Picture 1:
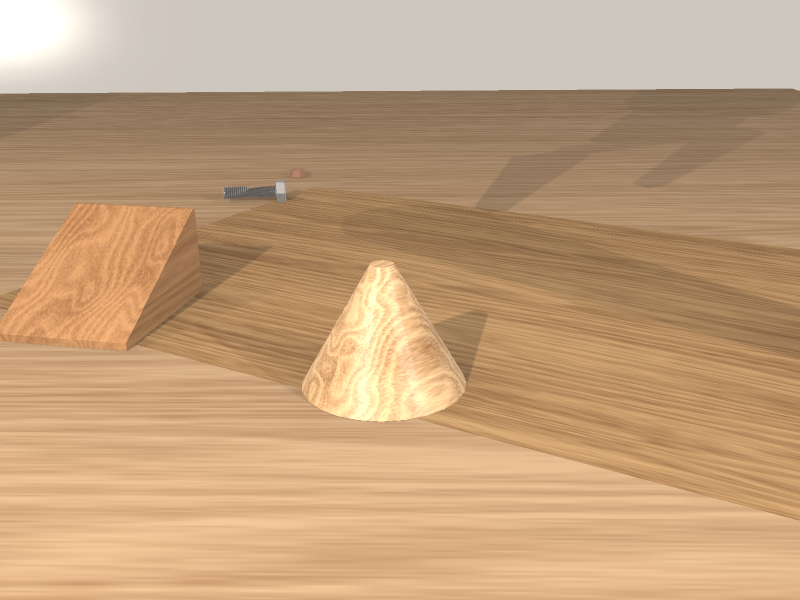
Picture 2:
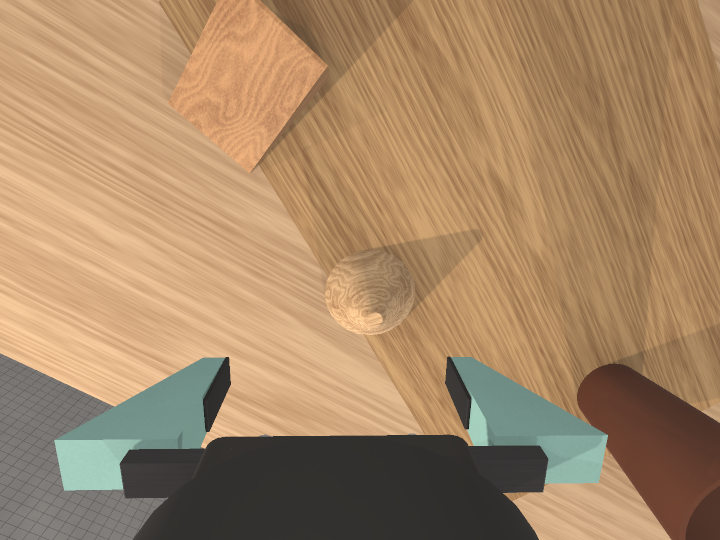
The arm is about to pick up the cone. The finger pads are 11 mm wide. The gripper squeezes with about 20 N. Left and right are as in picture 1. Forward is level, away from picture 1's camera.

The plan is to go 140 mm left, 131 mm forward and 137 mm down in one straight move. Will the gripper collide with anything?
Yes.
